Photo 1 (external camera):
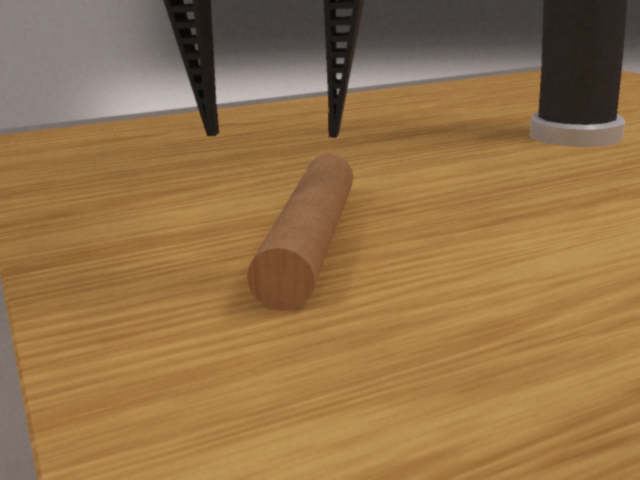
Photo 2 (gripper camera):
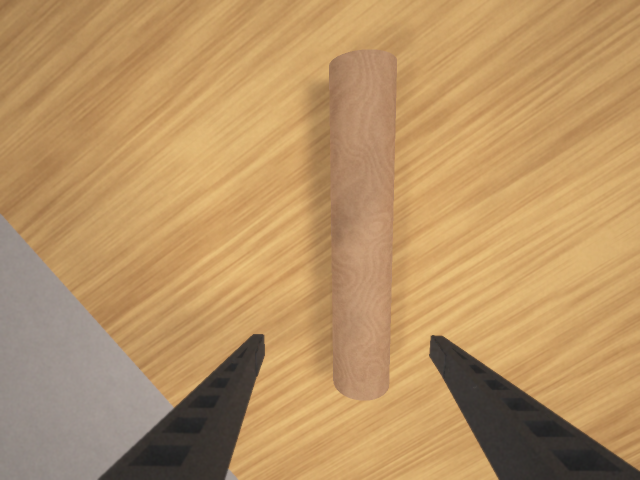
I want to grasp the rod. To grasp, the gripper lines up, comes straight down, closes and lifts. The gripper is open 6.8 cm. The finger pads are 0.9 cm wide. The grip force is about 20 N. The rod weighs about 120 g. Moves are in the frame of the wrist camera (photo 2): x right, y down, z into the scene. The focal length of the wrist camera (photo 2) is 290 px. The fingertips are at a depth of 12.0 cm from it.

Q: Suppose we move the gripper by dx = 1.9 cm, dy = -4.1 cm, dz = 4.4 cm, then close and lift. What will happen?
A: It slips out of the fingers as they lift.

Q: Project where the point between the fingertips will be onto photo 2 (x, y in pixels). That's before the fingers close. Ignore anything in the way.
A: [372, 244]

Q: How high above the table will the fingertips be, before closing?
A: 3.2 cm
